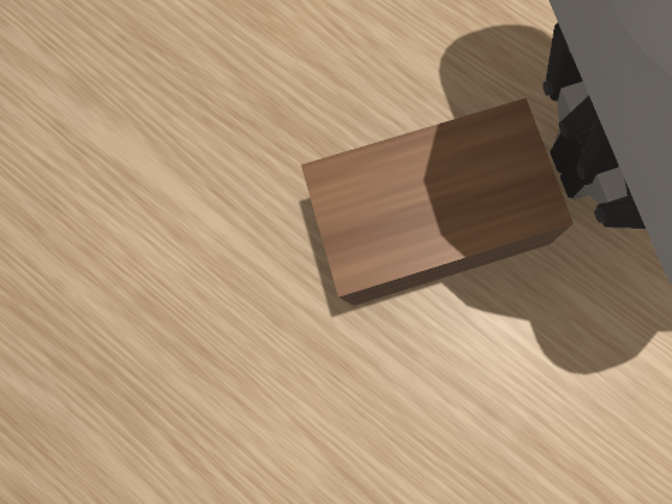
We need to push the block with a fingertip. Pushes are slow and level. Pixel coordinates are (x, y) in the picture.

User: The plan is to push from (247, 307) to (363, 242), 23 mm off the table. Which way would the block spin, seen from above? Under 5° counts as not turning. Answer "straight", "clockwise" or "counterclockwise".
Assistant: straight

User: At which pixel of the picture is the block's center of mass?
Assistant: (435, 207)
